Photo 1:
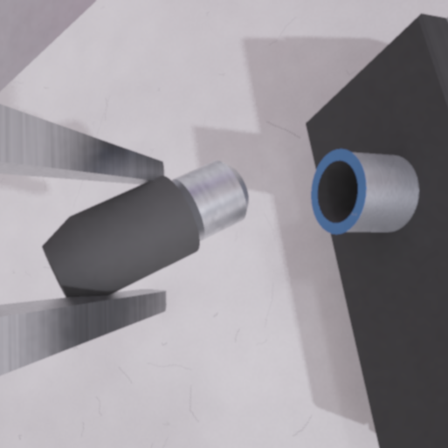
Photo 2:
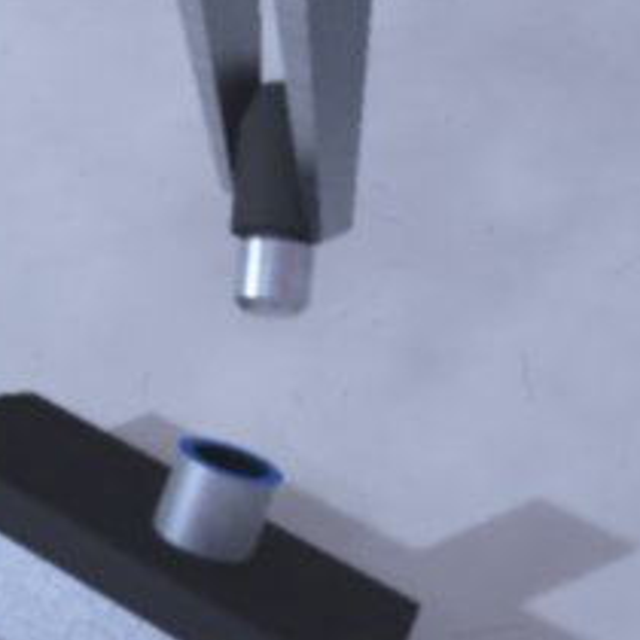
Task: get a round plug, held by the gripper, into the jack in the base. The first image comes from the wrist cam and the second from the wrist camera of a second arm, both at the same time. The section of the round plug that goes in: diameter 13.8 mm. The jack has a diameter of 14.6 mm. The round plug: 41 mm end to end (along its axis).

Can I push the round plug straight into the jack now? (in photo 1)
Not yet. Tilt the round plug's rear end 25.0° toward the top of the picture, pivoting on its tip. Shift the round plug 0.003 m to the far side. Then slide it straight in.
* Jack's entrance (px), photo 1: (336, 191)
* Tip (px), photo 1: (235, 187)
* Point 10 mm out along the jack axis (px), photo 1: (299, 190)
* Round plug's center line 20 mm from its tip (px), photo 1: (151, 226)
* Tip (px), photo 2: (270, 314)
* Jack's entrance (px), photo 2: (231, 460)
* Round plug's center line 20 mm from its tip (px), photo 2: (280, 203)
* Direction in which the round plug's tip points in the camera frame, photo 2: [-0.08, 0.97, -0.22]
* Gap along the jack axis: 0.028 m
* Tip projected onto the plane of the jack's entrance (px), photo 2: (217, 459)
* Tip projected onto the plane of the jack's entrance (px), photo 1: (345, 191)

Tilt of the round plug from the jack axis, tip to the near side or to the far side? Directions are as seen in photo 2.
Near side

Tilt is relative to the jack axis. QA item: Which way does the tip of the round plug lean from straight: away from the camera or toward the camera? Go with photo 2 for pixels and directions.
The tip leans 20.5° toward the camera.

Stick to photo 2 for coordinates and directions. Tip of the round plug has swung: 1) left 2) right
2

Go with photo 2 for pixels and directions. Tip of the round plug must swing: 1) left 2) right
1
